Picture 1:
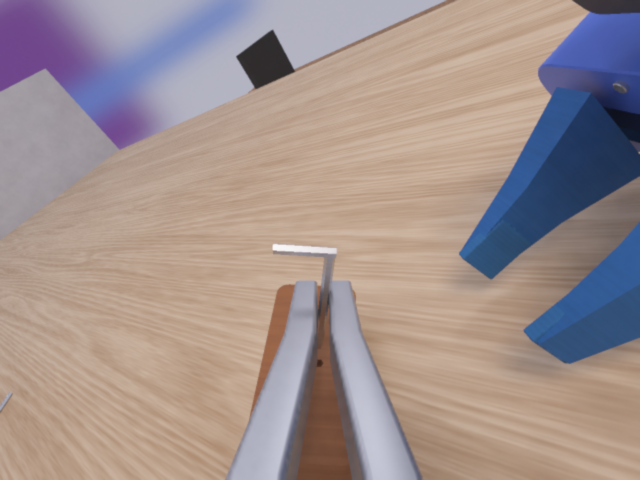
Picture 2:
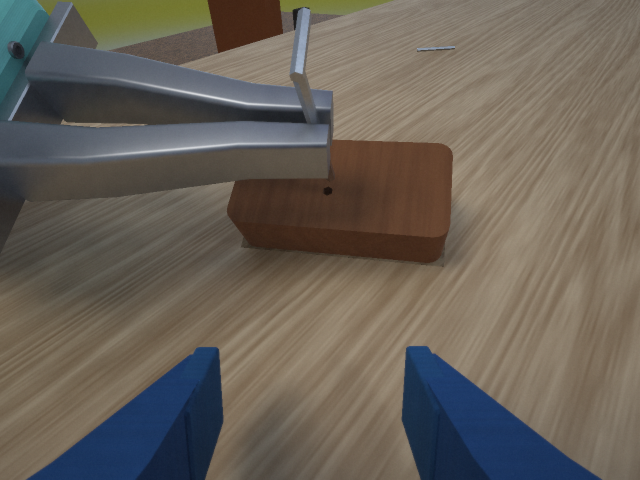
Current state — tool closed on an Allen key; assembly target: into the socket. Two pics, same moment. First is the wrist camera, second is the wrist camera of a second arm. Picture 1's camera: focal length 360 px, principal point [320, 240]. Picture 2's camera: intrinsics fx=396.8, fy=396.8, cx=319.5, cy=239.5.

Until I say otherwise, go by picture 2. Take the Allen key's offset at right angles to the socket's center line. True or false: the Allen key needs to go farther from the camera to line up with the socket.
True
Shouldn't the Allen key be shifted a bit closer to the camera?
No
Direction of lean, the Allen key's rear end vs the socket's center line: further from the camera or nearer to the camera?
nearer
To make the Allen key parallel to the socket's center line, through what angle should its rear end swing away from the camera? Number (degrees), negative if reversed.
5
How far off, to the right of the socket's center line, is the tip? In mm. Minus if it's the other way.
2
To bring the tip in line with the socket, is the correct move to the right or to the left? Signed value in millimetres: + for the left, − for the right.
2
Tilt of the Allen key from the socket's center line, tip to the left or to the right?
right
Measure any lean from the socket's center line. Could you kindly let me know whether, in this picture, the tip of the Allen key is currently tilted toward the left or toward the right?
The tip is tilted toward the right.
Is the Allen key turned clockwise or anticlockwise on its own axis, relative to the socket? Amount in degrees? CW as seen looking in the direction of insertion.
Unclear from this view: probably between 9 deg clockwise and 19 deg anticlockwise. I'd look again from closer, or from another side.
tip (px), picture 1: [318, 345]
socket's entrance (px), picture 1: [318, 363]
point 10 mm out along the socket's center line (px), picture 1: [318, 349]
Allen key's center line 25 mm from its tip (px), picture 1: [323, 306]
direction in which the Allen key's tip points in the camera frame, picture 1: [-0.08, 0.76, 0.64]
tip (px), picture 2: [330, 177]
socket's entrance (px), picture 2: [327, 191]
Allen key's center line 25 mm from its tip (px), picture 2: [318, 137]
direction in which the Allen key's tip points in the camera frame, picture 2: [0.18, 0.34, 0.92]
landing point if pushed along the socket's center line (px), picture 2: [333, 191]
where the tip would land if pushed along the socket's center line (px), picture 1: [318, 358]
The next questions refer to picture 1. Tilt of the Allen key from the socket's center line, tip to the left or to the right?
left
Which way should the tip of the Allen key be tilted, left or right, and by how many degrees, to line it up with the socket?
Right, 5 degrees
